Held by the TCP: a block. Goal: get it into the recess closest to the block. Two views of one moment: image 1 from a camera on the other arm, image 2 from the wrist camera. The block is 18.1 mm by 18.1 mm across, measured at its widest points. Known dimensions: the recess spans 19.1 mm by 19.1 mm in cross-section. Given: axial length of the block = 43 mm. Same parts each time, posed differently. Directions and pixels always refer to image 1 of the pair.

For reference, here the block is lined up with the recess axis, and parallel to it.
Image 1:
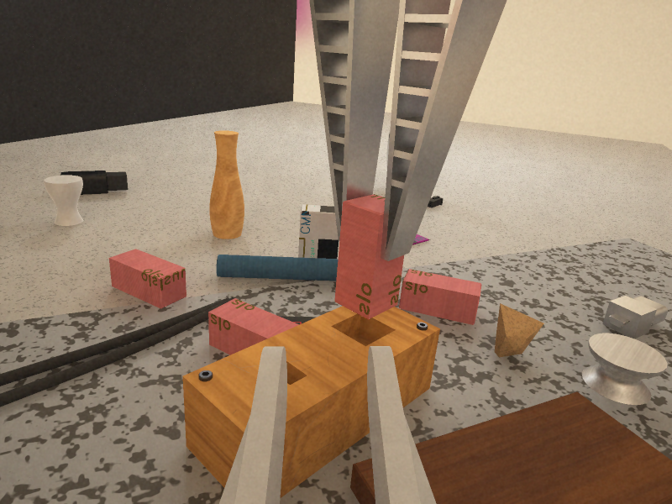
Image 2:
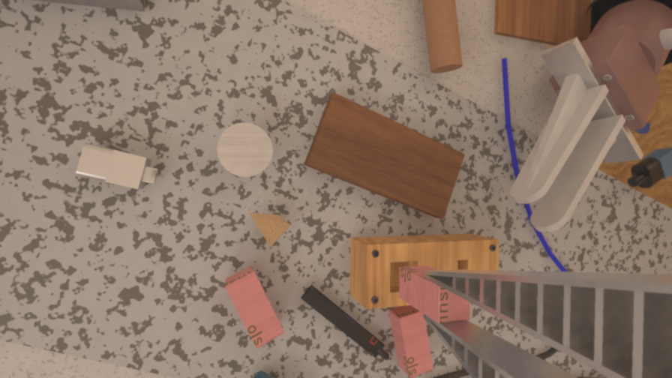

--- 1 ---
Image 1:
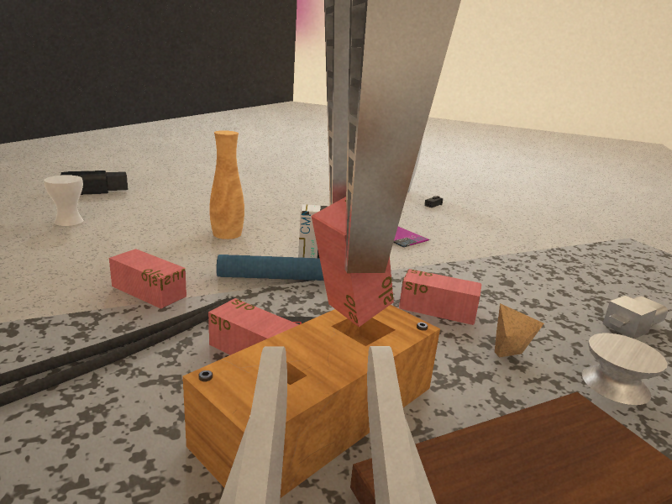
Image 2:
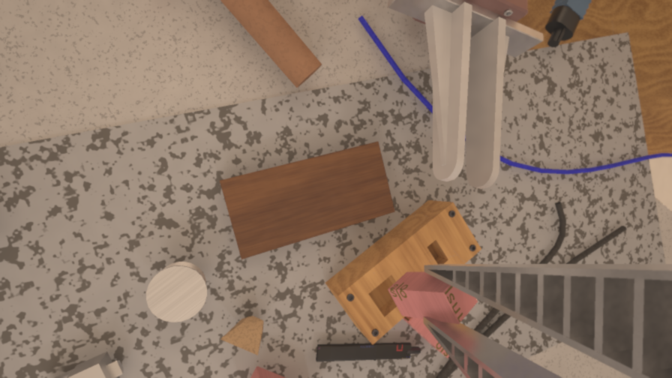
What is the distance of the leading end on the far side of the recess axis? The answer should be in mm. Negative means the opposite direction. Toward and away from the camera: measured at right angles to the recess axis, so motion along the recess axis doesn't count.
-6.3
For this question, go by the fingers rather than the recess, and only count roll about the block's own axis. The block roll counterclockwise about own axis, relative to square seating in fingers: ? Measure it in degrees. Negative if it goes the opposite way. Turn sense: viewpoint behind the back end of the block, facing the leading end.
27
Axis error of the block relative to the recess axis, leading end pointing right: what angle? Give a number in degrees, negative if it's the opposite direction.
10
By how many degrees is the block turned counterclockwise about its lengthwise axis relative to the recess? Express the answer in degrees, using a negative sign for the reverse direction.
-7
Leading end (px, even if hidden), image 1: [361, 304]
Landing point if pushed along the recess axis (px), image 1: [357, 335]

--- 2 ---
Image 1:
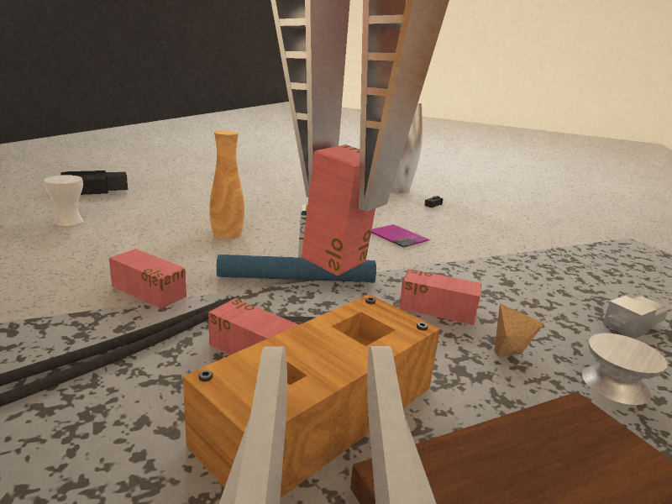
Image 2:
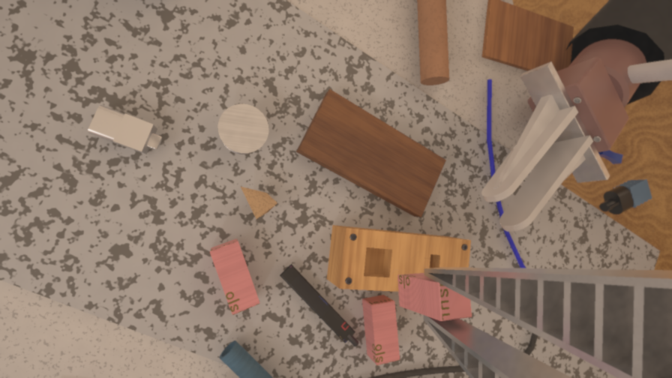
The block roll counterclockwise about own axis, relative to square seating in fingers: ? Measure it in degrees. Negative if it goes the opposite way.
0
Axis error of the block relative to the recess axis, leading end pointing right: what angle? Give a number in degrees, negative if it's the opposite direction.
-4
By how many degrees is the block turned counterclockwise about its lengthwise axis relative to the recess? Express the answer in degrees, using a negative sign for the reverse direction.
7
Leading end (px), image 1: [333, 260]
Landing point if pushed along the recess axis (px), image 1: [328, 325]

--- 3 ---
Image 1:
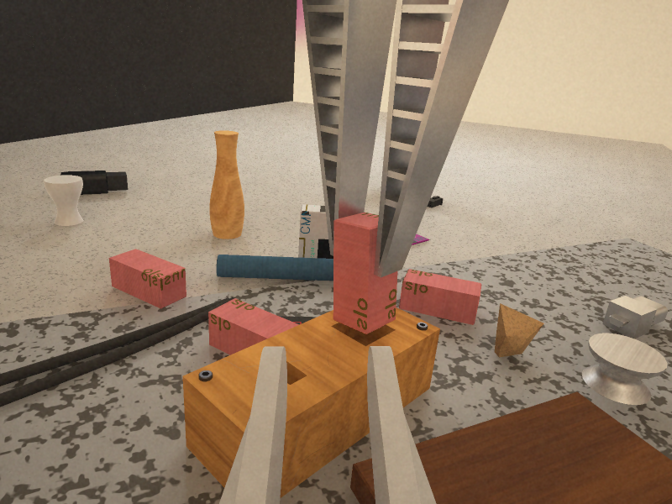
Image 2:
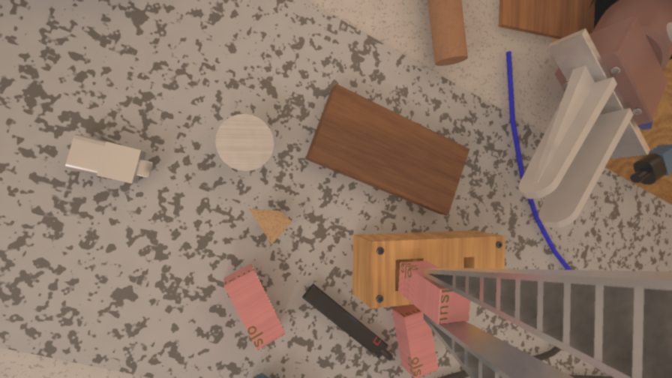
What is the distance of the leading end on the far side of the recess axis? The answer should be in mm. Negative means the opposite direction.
0.0
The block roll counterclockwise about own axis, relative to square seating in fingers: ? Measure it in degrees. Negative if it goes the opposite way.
0
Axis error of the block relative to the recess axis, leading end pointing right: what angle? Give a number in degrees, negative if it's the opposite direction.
4
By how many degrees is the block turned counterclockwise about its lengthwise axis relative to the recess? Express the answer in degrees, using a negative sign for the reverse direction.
0
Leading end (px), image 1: [364, 320]
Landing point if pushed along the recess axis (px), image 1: [363, 328]

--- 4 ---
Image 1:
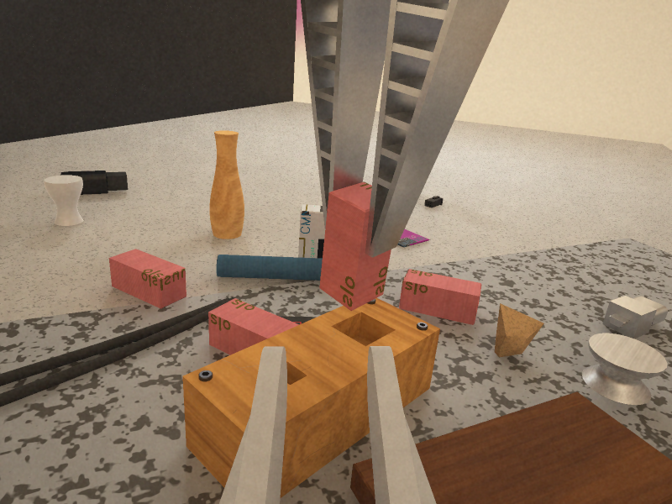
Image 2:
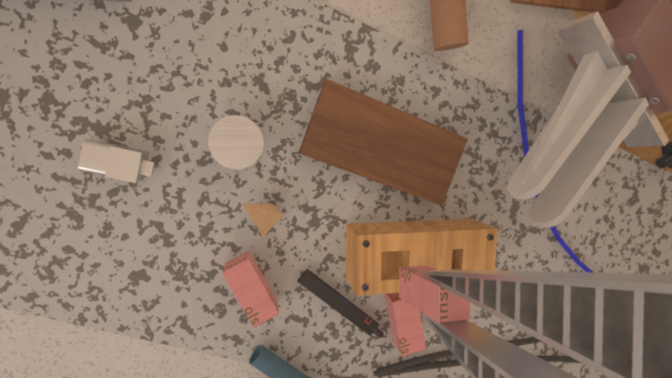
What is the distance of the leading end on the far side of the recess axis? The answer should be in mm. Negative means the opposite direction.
-1.1
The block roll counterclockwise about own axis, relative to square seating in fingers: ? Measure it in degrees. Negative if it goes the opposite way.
0
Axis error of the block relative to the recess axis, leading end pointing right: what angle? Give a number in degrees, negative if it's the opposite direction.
-2
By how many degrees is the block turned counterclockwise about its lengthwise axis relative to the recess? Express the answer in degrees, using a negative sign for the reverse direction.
-2
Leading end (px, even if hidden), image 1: [351, 292]
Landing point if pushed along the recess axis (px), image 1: [347, 327]
